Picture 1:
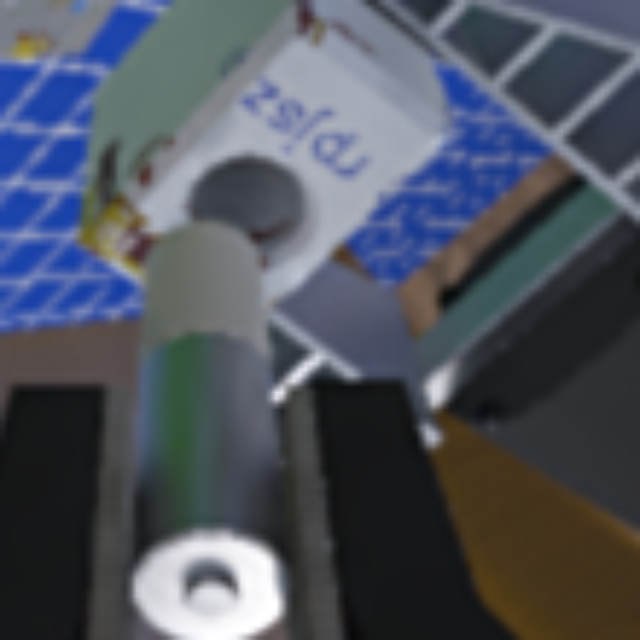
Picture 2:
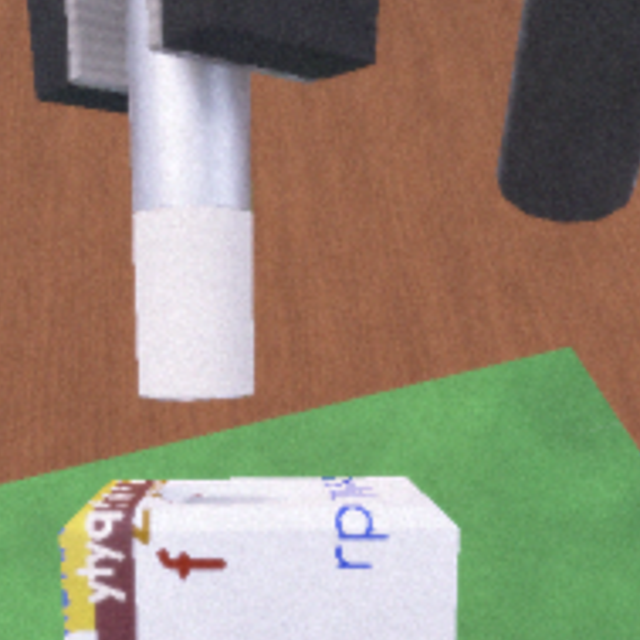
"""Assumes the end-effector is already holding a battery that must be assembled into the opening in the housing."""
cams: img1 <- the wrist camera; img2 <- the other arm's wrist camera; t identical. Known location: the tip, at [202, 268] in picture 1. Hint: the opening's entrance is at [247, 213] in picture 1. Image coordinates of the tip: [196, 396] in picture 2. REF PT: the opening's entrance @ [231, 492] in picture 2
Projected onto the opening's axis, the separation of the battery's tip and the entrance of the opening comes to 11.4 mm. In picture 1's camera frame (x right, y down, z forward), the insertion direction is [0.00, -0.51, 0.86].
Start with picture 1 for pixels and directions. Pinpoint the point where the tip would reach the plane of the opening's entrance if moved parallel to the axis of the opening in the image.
[201, 218]
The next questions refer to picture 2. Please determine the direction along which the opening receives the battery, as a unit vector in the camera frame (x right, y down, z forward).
[0.01, 0.98, 0.20]
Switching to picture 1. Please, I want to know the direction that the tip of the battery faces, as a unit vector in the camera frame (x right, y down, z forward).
[0.00, -0.51, 0.86]
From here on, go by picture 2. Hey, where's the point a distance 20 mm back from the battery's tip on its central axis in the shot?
[192, 228]
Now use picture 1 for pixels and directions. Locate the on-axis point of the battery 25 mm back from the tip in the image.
[206, 404]
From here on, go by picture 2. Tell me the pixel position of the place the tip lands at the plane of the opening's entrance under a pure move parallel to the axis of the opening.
[198, 487]
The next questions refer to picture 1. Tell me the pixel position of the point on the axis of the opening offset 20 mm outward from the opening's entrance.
[255, 305]
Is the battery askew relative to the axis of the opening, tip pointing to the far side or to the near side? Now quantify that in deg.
0 deg
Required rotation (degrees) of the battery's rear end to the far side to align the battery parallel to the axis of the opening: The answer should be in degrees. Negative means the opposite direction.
0
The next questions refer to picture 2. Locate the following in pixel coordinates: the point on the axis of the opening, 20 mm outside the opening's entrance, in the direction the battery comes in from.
[228, 324]
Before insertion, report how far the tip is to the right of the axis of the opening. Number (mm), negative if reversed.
-4.1
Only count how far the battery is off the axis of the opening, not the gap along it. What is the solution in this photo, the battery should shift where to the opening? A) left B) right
B
